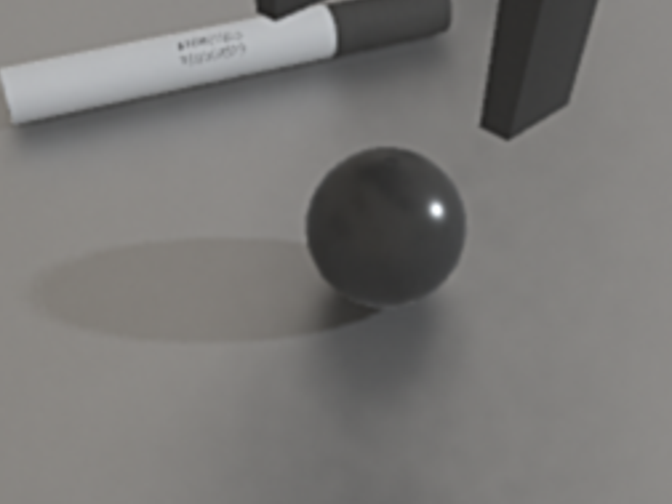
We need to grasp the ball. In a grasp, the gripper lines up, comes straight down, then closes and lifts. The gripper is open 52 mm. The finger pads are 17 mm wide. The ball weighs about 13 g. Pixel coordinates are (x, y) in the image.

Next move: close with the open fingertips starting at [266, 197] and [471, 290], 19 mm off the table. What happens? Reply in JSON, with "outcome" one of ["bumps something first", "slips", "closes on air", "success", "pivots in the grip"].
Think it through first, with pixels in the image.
Way in: clear.
The fingers overlap it by 16 mm from their tips.
Width at the pads: 34 mm
Once gripped, the pads press on it about 10° from head-on.
Weight: about 13 g
Center of mass: [385, 227], 8 mm horizontally from the middle of where it's gripped
The pads can hold that.
Answer: {"outcome": "success"}
